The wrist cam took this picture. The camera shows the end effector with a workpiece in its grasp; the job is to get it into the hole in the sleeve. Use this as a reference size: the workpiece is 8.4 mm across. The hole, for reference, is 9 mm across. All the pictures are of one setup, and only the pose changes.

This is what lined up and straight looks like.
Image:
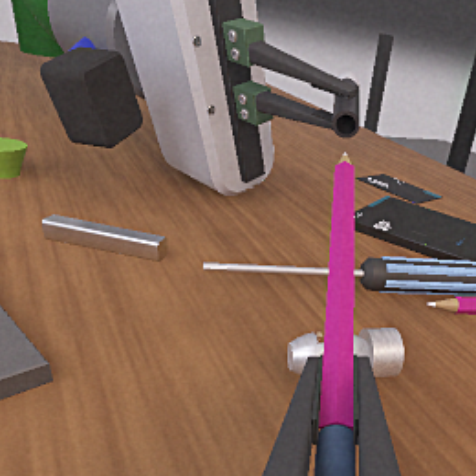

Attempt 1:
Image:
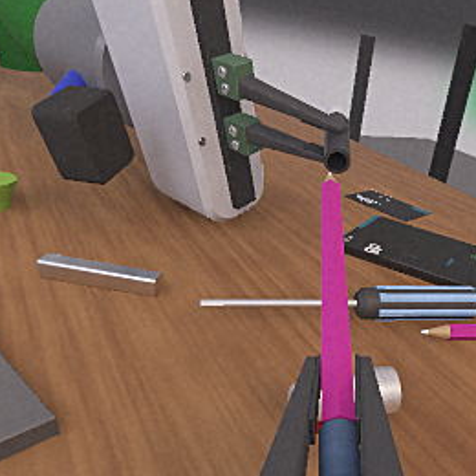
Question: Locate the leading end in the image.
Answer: (329, 173)
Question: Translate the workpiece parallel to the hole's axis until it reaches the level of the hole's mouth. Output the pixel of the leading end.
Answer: (330, 150)
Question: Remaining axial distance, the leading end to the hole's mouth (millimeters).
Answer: 20.5 mm

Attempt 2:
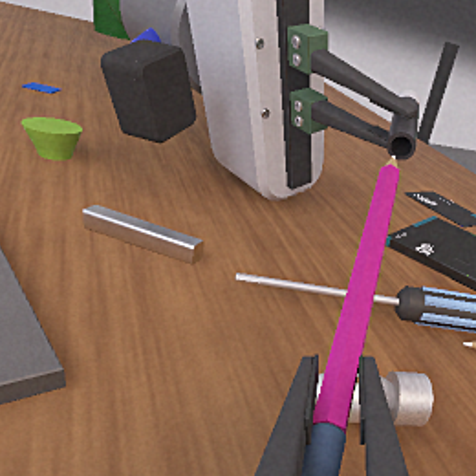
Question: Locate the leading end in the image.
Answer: (393, 156)
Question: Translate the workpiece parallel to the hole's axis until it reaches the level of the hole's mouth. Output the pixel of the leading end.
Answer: (396, 143)
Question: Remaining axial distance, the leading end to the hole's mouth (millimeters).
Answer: 11.5 mm

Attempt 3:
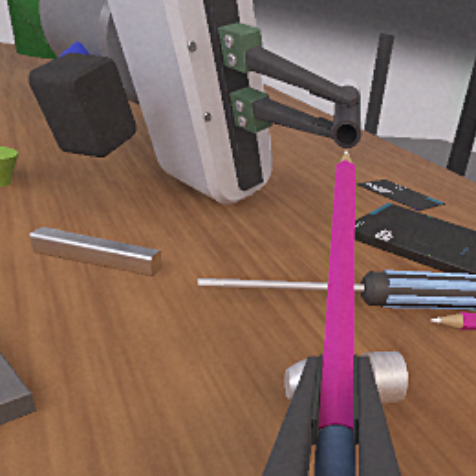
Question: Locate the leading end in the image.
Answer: (346, 152)
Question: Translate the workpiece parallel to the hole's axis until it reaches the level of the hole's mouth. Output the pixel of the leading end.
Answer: (346, 134)
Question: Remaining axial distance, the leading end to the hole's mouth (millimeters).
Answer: 15.9 mm

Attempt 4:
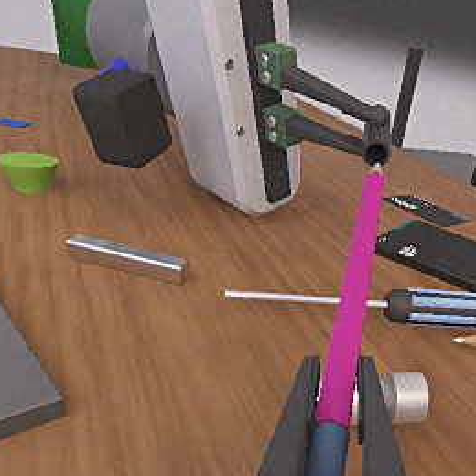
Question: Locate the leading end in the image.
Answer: (377, 163)
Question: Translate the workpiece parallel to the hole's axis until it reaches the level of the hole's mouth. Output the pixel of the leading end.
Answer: (378, 149)
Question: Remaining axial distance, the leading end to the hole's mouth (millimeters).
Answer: 13.3 mm

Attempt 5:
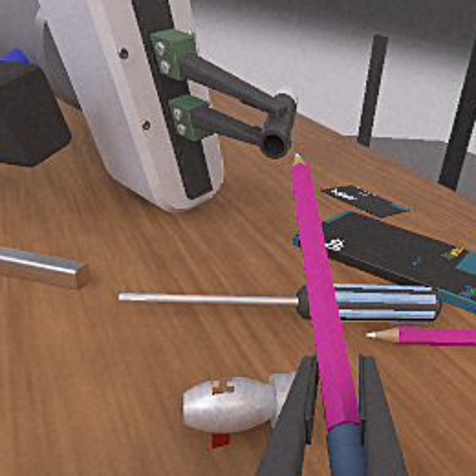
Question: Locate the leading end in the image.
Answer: (297, 154)
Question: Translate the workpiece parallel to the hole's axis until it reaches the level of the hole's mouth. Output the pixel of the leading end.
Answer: (299, 144)
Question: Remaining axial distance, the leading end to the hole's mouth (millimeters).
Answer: 8.9 mm

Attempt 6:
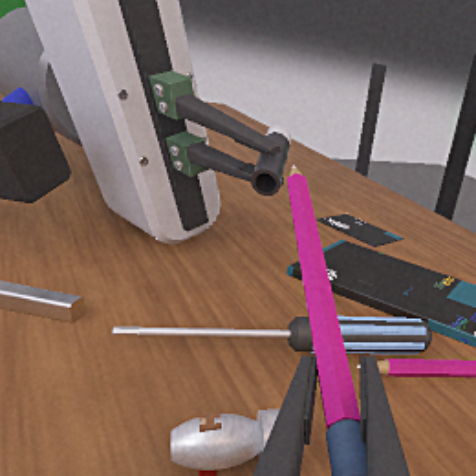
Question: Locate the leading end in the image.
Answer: (293, 166)
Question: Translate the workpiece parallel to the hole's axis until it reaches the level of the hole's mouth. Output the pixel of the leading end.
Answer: (294, 162)
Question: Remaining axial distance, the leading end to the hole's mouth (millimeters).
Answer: 4.0 mm

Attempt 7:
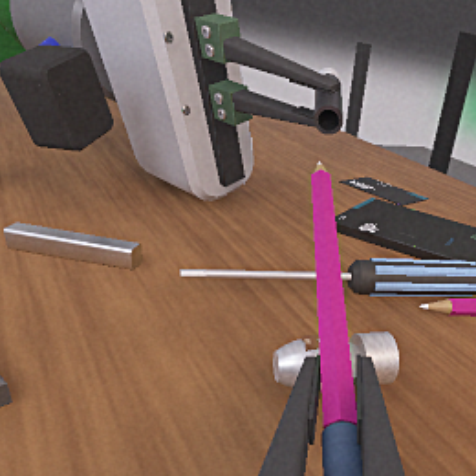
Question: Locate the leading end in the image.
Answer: (319, 162)
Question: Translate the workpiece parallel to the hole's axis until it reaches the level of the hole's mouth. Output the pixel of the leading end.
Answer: (320, 142)
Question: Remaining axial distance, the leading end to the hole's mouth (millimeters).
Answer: 18.6 mm
